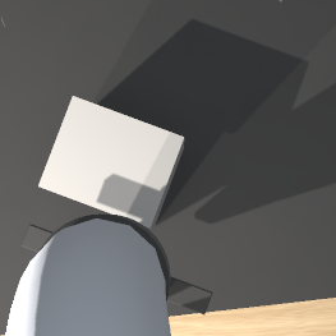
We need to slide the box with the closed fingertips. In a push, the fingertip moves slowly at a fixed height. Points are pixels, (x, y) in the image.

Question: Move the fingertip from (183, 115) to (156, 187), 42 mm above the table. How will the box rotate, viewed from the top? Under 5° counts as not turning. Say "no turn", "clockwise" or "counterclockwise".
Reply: clockwise
